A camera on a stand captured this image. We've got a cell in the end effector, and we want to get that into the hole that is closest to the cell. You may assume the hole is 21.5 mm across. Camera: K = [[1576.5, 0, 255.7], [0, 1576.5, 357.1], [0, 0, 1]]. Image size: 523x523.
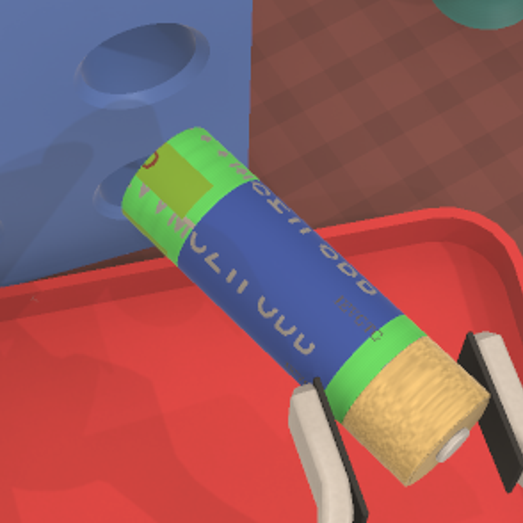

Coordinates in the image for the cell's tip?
[163, 171]
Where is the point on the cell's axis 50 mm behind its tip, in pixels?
[364, 361]
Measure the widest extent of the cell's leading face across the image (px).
118 px
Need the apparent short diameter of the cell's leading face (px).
43 px
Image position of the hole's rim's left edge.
[85, 87]
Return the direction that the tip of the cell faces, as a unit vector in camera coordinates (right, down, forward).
[-0.70, -0.67, 0.24]
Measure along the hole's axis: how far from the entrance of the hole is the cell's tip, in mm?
19 mm
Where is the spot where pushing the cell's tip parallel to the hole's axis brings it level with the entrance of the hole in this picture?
[133, 84]
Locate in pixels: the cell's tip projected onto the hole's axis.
[172, 155]
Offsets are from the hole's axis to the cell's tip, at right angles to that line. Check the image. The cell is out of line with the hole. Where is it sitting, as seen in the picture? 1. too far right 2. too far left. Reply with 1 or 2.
2
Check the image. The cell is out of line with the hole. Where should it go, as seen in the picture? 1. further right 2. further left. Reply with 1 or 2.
1
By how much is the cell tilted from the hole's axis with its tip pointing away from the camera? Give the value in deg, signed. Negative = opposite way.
-5.0
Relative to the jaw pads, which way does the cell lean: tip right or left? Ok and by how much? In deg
left, 26.3 degrees
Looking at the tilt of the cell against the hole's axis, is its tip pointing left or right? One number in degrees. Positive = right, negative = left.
-25.9
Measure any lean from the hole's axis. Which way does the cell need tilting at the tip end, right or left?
Right
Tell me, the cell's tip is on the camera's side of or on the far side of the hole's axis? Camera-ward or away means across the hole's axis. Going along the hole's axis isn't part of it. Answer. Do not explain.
far side
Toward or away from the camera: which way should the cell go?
Toward the camera
